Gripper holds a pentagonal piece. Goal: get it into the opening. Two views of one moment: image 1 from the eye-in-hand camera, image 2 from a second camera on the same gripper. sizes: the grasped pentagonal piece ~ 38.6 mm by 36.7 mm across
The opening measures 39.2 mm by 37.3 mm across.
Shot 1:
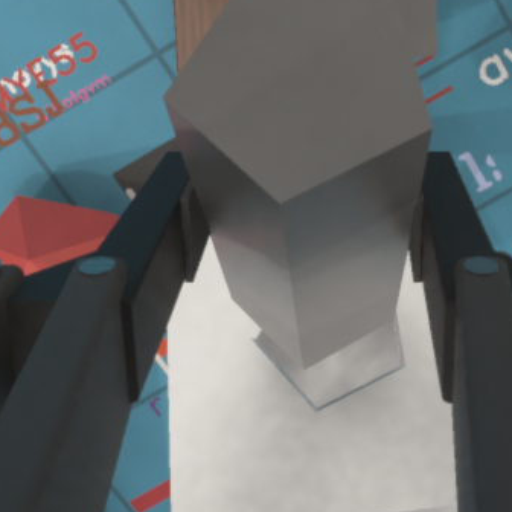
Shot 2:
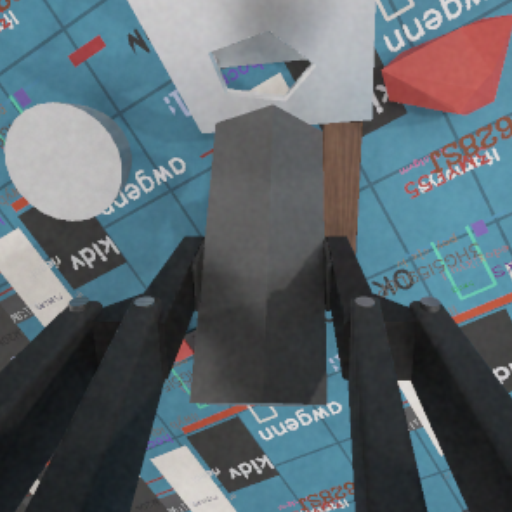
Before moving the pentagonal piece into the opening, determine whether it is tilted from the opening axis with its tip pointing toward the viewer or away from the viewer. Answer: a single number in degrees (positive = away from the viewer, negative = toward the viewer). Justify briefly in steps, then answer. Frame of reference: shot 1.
If it were straight, the pentagonal piece would be seen about 19° from end-on
It's seen about 19° from end-on
Its tail end leans 19 - 19 = 0°
So: 0
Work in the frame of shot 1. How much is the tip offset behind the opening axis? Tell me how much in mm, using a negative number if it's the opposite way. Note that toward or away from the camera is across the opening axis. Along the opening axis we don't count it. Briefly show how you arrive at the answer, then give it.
Shot 1: tip at (316, 283), opening at (332, 327)
Shot 2: tip at (268, 136), opening at (261, 71)
Let g be the gap along the axis, d the offset away from shot 1's camera, and s the offset to the right in shot 1
s ≈ -2.9 mm
In shot 1 it looks 10.3 mm out along the axis: 0.27 g + 0.96 d + 0.02 s = 10.3
In shot 2 it looks 23.5 mm out along the axis: 0.77 g + 0.63 d + 0.12 s = 23.5
Solving: g = 28.8 mm, d = 2.7 mm
So: 2.7
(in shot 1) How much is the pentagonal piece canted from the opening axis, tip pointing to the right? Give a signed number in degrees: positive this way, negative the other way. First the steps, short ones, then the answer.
Tip at (316, 283)
50 mm back along its center line: (310, 196)
If it were straight, that would be at (305, 196)
The difference has a component of 5.1 px to the right
At about 5.34 px/mm, that's 5.1 / 5.34 = 1.0 mm
Its tail end leans asin(1.0 / 50) = 1° that way, so its tip points to the left
So: -1
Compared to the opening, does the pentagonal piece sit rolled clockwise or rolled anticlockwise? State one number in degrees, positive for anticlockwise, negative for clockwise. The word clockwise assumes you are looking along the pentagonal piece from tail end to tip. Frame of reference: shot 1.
3
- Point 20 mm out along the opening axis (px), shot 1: (330, 304)
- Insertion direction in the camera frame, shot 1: [0.00, 0.52, 0.85]
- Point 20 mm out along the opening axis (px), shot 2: (260, 113)
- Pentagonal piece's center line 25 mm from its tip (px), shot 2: (266, 197)
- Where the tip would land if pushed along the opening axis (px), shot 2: (269, 74)
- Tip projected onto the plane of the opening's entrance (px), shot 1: (320, 319)
